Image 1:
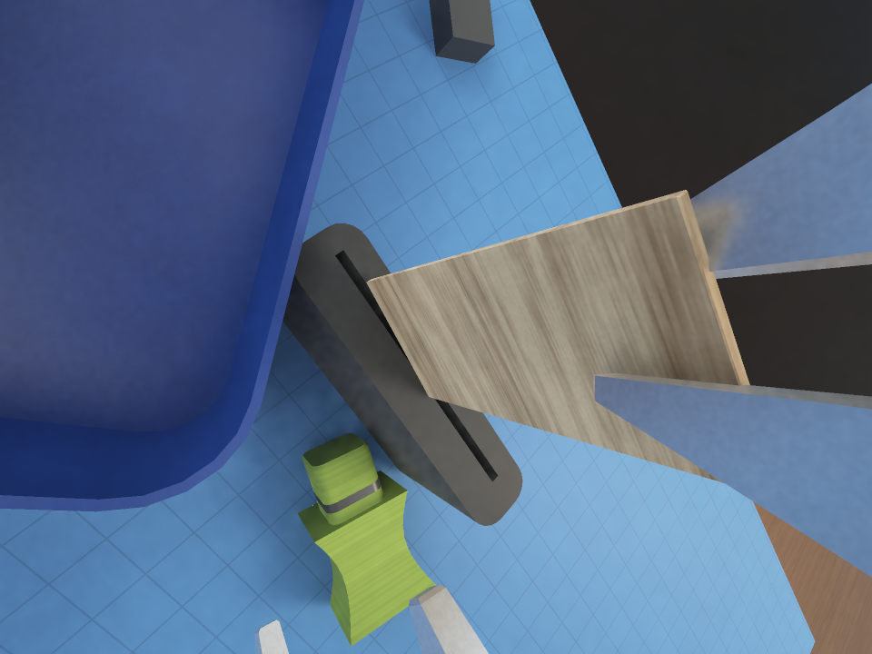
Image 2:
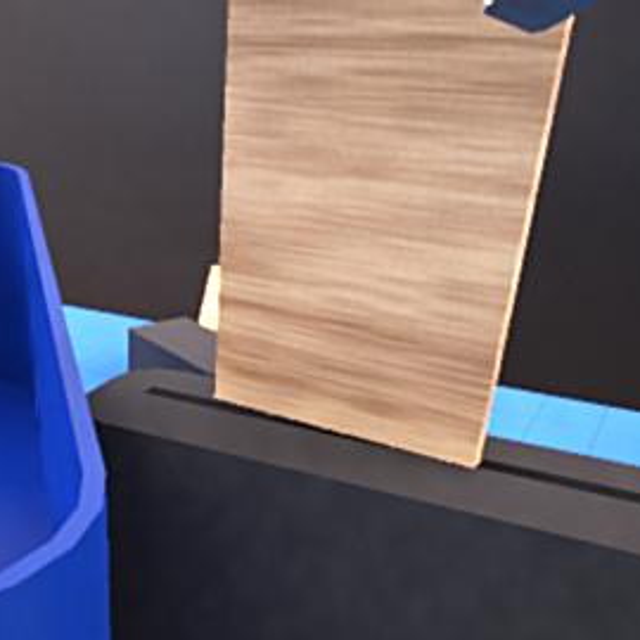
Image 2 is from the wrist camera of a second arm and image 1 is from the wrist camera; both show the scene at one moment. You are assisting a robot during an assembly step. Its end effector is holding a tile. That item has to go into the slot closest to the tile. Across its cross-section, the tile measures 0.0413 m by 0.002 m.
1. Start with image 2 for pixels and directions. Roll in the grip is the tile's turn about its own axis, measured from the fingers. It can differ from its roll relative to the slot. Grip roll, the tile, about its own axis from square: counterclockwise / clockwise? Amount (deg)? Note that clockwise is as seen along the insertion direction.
31 degrees counterclockwise
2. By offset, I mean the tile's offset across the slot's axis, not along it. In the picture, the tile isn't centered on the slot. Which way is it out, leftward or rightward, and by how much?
Rightward, 10.2 mm
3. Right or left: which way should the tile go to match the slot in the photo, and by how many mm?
Left, 10.2 mm
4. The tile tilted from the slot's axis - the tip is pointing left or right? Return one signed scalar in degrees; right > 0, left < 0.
0
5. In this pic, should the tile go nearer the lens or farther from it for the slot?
Farther
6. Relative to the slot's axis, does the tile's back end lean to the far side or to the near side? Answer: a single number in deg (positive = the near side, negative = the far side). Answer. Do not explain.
0
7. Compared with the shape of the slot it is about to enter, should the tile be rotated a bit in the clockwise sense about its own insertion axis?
No
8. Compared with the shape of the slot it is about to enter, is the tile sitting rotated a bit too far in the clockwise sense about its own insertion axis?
Yes
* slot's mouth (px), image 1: (380, 312)
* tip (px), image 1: (401, 340)
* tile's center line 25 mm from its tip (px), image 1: (441, 342)
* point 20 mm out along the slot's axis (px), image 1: (409, 309)
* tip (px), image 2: (337, 429)
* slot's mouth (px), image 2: (268, 416)
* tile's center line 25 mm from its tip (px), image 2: (357, 253)
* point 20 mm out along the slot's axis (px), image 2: (279, 282)
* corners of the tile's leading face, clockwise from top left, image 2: (214, 399), (221, 395), (478, 463), (473, 469)
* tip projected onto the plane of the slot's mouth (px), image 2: (337, 430)
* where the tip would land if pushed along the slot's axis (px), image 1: (400, 340)
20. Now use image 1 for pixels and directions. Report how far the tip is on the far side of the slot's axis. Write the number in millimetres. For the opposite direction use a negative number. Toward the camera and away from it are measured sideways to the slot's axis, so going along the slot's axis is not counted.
+6.5
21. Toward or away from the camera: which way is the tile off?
Away from the camera
